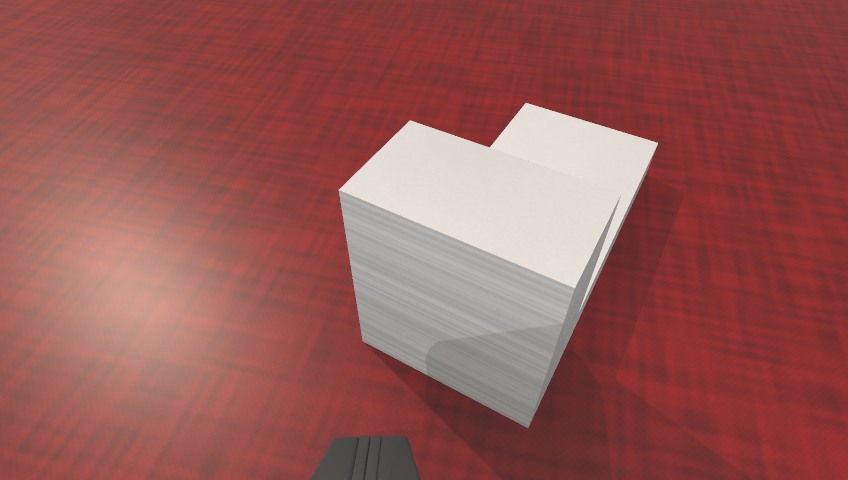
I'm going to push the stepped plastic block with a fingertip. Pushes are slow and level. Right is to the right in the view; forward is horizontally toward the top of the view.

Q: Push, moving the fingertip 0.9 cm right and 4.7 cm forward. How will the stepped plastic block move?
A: It slides, and turns clockwise by about 10° (seen from above).

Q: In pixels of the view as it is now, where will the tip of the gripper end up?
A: [415, 269]

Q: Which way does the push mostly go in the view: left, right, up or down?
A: up

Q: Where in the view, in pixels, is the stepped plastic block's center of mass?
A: [508, 240]

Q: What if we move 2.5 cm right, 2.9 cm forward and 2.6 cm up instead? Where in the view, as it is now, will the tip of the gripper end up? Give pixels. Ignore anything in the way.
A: [490, 256]
